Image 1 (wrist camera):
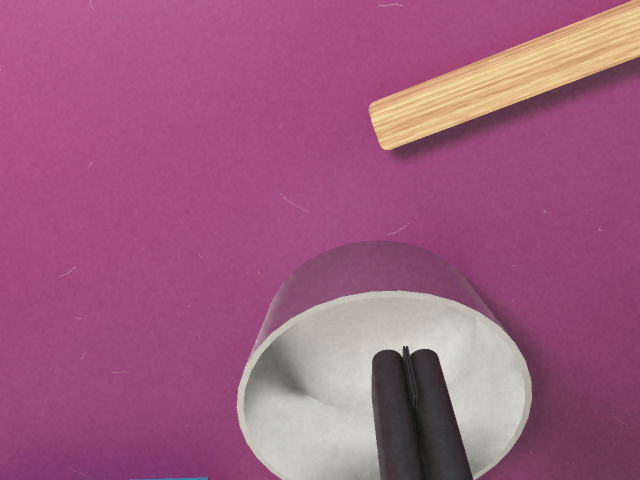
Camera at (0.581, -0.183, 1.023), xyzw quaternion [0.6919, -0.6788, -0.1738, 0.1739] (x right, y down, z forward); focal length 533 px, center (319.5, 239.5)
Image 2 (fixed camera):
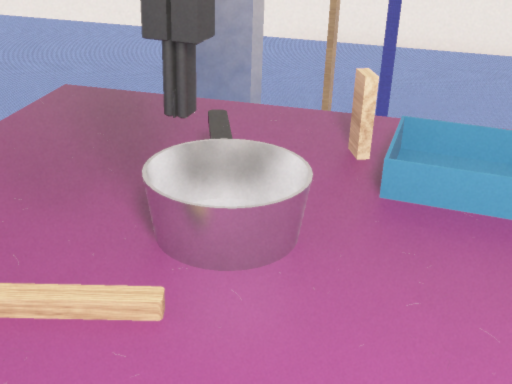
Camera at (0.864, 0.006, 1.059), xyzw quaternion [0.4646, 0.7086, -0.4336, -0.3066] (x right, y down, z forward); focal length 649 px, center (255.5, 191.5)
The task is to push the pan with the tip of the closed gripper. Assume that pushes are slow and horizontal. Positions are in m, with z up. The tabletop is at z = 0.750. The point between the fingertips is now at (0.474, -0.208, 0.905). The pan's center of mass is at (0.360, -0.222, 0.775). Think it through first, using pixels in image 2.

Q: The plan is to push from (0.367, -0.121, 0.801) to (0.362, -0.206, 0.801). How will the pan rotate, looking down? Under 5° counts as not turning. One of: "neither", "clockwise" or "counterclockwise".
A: Center of mass: (227, 206)
Path: (328, 205) to (242, 185)
Looking along the push, its line passes 0.001 m left of the center of mass.
That leaves almost no lever to turn it.
Answer: neither
